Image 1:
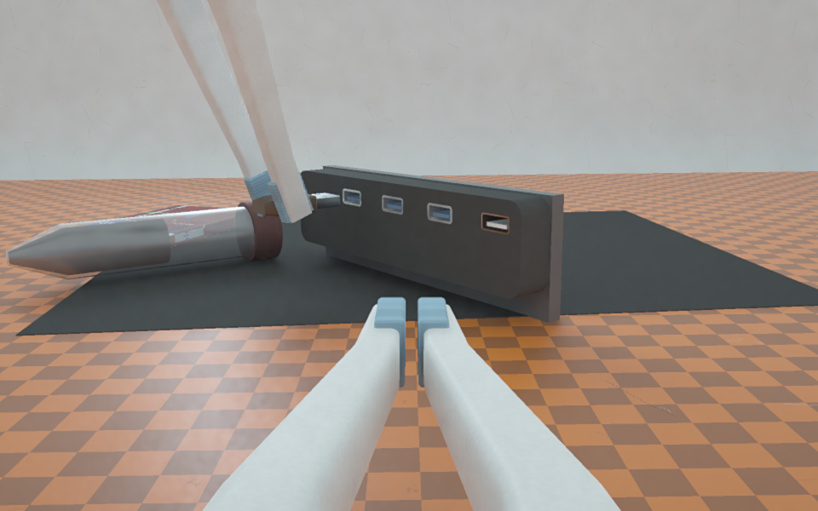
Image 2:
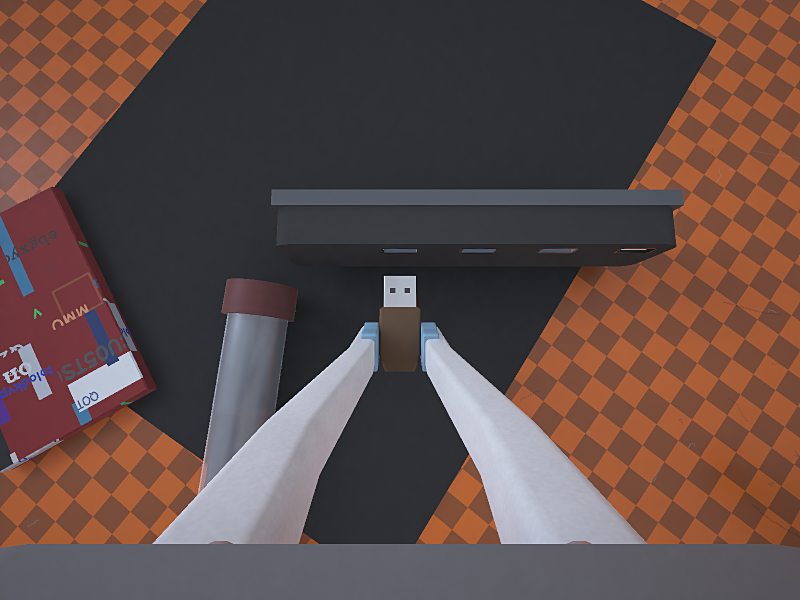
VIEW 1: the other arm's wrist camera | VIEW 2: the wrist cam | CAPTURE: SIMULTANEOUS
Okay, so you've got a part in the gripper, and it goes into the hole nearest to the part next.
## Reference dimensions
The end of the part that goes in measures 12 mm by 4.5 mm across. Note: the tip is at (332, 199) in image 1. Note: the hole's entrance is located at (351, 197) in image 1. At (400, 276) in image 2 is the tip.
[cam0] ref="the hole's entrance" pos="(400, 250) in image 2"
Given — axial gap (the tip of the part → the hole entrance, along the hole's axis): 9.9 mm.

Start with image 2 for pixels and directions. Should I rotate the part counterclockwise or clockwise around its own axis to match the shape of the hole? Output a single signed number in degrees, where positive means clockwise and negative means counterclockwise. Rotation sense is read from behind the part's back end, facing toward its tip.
0

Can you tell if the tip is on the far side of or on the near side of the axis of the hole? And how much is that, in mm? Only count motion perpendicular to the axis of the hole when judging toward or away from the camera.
0 mm

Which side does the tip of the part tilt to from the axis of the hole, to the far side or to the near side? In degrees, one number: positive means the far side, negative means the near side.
0

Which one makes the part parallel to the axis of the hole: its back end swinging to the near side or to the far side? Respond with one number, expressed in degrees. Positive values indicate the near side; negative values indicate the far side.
0
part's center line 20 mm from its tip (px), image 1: (291, 203)
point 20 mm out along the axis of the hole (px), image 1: (312, 201)
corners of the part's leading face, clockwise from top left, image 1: (324, 192), (340, 195), (340, 206), (325, 203)
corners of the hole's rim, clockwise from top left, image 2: (383, 249), (417, 249), (416, 252), (384, 252)
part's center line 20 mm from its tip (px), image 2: (400, 330)
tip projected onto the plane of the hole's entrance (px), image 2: (400, 250)
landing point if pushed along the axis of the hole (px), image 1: (351, 197)

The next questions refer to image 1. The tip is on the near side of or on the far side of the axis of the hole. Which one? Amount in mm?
0 mm
